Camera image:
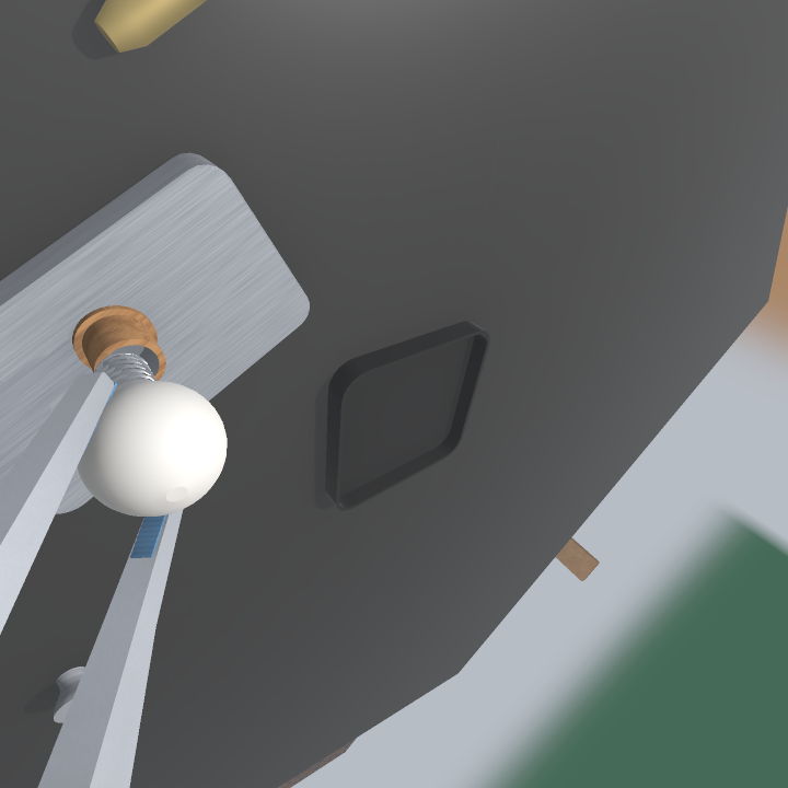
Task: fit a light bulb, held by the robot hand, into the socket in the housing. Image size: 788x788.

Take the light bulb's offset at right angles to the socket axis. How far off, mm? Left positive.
2.8 mm
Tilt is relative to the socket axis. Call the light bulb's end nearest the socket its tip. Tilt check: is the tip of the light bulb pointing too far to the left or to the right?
right
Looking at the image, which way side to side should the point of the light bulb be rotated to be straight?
Left
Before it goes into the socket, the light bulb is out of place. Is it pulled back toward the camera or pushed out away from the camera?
Pulled back
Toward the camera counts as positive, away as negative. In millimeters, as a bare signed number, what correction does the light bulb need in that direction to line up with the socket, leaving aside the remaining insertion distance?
-3.5
